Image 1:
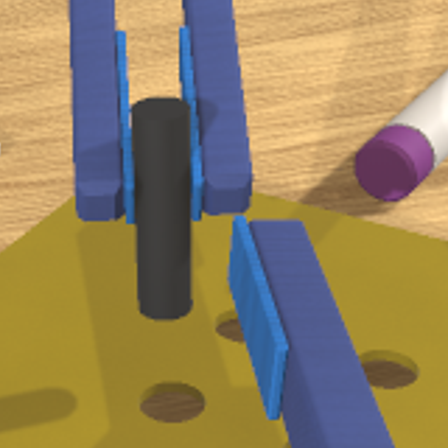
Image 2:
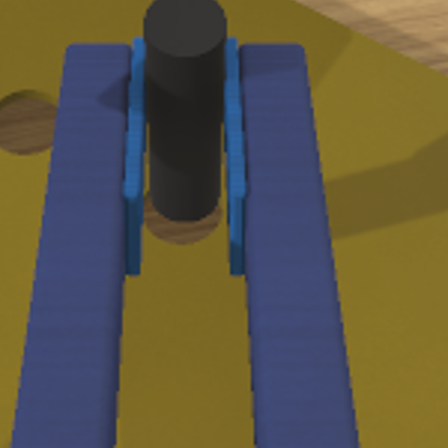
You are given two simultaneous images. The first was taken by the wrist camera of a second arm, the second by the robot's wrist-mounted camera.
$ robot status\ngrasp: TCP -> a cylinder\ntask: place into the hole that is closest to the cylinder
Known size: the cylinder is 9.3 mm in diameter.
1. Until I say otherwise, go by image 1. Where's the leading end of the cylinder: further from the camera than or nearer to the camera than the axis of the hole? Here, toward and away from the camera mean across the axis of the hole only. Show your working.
Image 1: lower end at x=165, y=306, hole at x=171, y=401
Image 2: lower end at x=185, y=191, hole at x=181, y=208
Let g be the gap along the axis, d the offset away from image 1's camera, and s the offset to the right in image 1
s ≈ -1.0 mm
In image 1 it looks 16.4 mm out along the axis: 0.79 g + 0.61 d = 16.4
In image 2 it looks 2.2 mm out along the axis: 0.52 g - 0.85 d + 0.07 s = 2.2
Solving: g = 15.5 mm, d = 6.8 mm
Answer: Further
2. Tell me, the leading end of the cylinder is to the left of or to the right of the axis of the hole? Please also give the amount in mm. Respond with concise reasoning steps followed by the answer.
Lower end at x=165, y=306, hole at x=171, y=401
Gap along the axis ≈ 15.5 mm
Pushed straight in, it lands at x=165, y=378
Its miss has a component of 5.9 px to the left
Scale that way ≈ 5.73 px/mm
Offset = 5.9 / 5.73 = 1.0 mm
Answer: Left, 1.0 mm
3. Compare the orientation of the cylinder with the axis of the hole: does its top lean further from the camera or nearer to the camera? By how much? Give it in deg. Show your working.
If it were straight, the cylinder would be seen about 56° from end-on
It's seen about 58° from end-on
Its top leans 58 - 56 = 2° further from the camera, so its lower end points nearer to the camera
Answer: Further, 2°
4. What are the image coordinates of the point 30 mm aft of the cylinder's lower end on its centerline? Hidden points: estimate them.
x=161, y=148
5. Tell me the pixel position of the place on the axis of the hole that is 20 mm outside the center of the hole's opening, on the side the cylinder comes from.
x=171, y=306
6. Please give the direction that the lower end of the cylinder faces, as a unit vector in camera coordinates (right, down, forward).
[0.08, 0.85, 0.51]
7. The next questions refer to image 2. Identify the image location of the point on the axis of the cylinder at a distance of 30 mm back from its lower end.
x=185, y=59
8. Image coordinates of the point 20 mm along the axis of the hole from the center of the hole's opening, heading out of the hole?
x=179, y=129
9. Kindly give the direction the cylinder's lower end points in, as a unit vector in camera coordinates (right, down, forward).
[0.00, 0.55, 0.84]
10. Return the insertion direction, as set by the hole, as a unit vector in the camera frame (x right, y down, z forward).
[0.01, 0.57, 0.82]
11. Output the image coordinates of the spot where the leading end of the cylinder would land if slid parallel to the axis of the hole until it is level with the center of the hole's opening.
x=186, y=250
